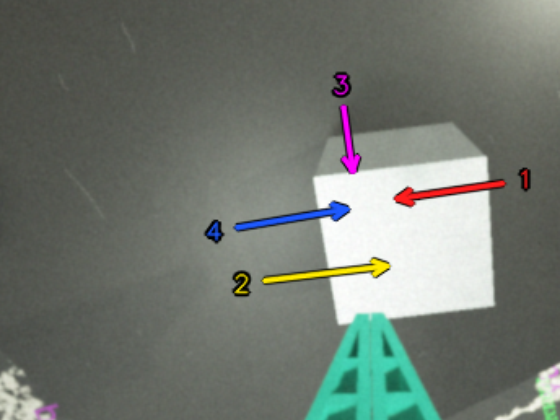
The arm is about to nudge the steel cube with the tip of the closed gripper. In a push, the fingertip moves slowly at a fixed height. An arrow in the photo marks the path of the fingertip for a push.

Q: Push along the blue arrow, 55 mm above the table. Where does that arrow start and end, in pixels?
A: From (237, 227) to (346, 209)

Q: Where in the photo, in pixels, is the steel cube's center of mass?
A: (401, 211)

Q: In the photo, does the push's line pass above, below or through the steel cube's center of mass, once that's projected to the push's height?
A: Above it

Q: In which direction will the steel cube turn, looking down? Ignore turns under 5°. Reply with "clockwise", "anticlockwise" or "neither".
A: clockwise
